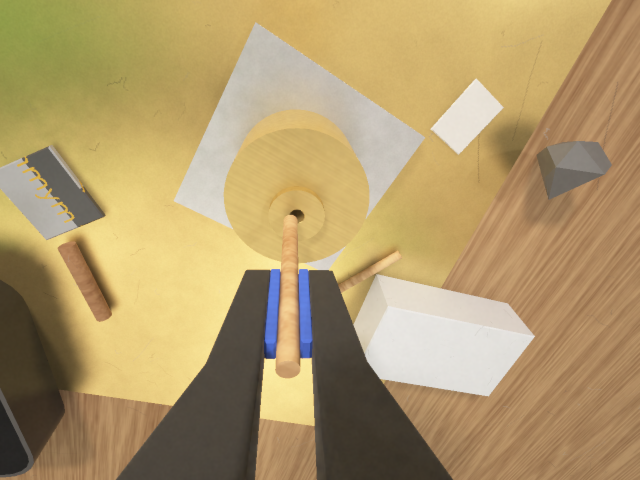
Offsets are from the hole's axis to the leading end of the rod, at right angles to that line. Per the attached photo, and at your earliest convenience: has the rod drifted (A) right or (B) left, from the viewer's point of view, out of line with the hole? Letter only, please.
B
